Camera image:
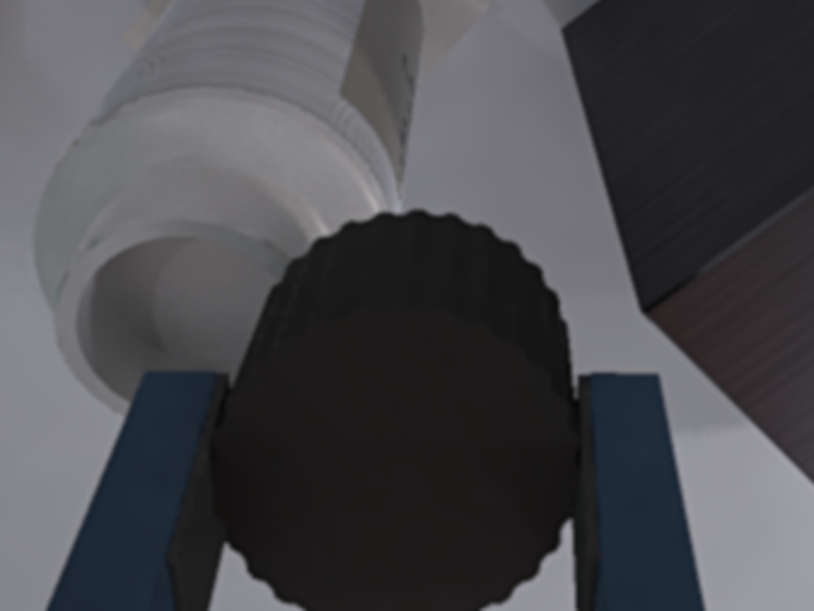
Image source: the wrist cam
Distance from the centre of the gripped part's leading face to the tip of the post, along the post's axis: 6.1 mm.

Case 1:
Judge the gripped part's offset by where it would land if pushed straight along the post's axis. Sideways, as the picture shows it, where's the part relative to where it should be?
Too far right
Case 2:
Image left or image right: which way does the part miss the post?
Image right
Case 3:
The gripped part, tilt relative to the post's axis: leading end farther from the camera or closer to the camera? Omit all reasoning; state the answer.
farther
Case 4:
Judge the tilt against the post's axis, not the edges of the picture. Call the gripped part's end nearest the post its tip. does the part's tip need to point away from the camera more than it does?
no
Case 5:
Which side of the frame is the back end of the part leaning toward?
Left
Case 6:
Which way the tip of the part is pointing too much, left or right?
It points too much to the right.
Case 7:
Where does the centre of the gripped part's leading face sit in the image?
(413, 355)
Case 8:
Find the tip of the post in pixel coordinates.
(186, 329)
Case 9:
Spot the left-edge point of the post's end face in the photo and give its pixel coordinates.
(58, 305)
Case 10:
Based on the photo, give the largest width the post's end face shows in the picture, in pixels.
256 px
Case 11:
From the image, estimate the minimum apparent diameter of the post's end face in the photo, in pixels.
210 px
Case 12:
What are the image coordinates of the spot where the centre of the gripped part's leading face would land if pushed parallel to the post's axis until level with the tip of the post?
(416, 324)
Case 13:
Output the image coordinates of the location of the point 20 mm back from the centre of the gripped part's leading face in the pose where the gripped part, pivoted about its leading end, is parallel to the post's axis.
(401, 478)
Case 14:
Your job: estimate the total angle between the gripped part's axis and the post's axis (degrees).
7 deg
